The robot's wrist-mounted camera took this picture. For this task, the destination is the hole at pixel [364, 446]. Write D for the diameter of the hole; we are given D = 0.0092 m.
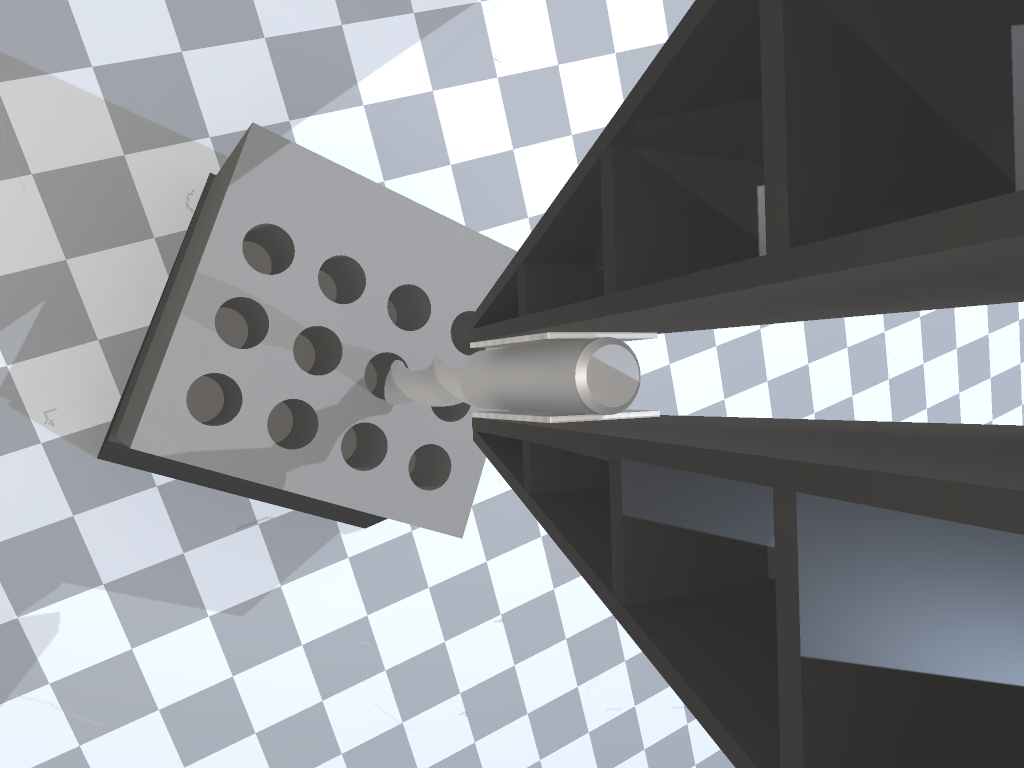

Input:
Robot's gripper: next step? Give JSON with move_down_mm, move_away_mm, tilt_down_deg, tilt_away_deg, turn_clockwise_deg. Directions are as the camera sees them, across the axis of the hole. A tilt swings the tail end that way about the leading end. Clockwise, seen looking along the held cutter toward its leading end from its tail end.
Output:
{"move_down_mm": 12.6, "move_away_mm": -5.1, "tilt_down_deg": -1, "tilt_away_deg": 3, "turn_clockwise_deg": 0}
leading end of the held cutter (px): (395, 382)
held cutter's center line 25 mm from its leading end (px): (443, 380)
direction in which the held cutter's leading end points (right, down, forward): [-0.46, 0.01, 0.89]
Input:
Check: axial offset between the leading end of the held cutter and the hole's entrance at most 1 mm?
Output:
yes
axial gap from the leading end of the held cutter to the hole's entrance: 0.3 mm
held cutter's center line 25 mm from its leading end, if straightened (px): (449, 380)
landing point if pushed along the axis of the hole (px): (394, 382)
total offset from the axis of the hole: 13.6 mm
